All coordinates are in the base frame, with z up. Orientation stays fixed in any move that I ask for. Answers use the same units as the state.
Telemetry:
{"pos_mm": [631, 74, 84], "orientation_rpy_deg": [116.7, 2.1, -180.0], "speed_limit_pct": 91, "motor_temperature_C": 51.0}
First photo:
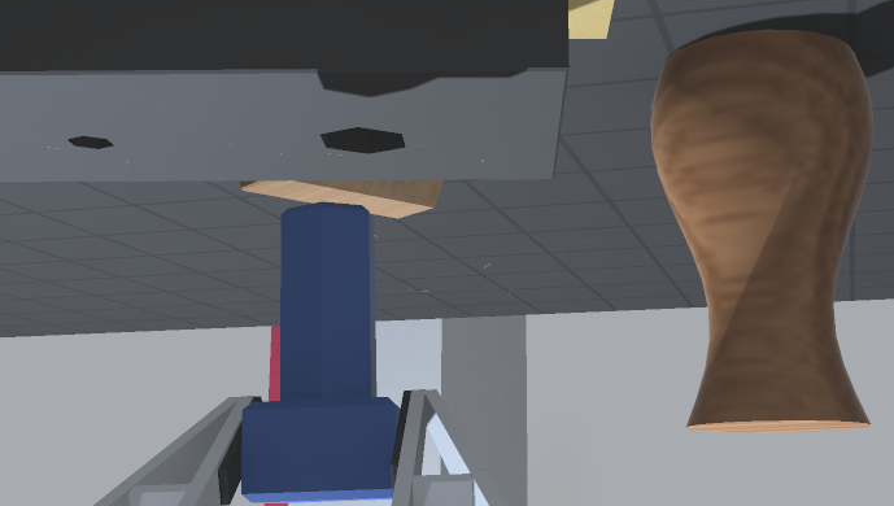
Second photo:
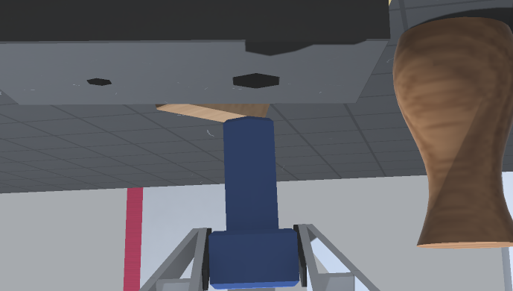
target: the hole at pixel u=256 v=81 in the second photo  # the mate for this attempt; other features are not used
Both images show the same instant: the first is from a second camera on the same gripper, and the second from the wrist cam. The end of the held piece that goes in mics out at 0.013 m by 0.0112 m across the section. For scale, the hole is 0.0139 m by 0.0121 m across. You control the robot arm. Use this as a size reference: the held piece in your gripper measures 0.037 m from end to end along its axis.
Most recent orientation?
[116.7, 2.1, -180.0]

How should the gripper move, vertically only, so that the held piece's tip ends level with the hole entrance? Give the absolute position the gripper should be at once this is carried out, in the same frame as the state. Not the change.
[631, 74, 68]
